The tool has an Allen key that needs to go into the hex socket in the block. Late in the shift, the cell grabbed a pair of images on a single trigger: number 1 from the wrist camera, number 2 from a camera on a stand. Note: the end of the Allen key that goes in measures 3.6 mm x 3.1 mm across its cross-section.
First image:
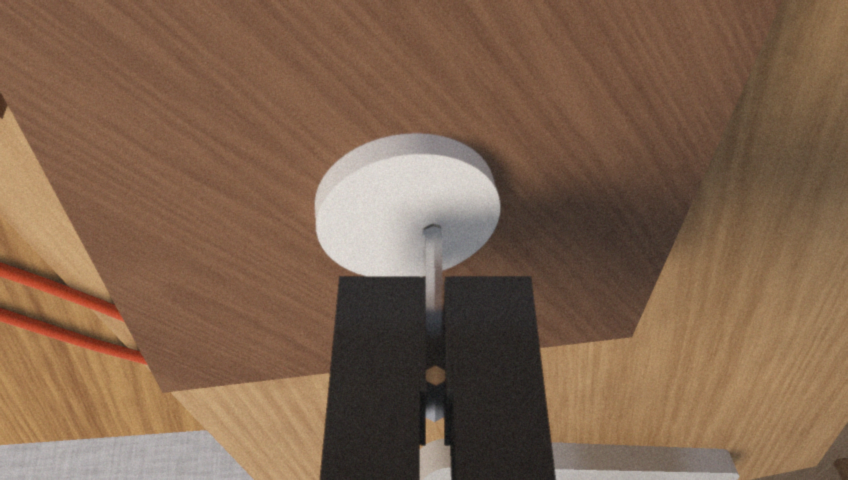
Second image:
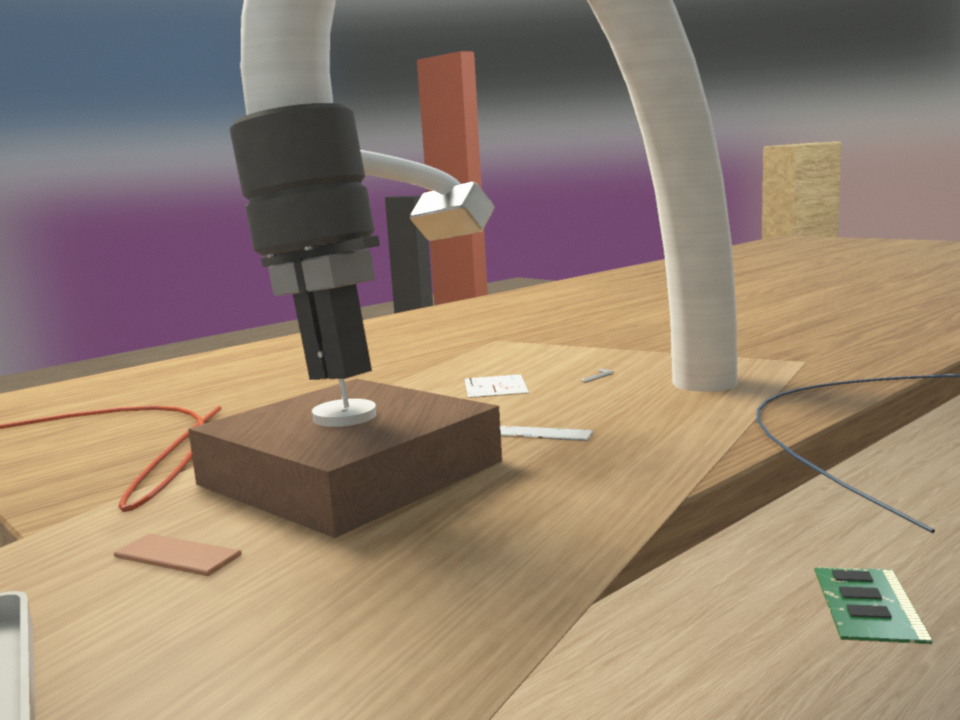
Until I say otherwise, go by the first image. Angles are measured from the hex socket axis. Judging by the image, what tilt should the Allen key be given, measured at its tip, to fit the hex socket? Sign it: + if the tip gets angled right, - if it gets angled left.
-8.2°
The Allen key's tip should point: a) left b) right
a
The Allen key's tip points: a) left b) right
b
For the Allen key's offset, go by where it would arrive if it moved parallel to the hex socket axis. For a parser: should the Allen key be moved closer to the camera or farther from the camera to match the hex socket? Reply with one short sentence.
It should be moved farther from the camera.
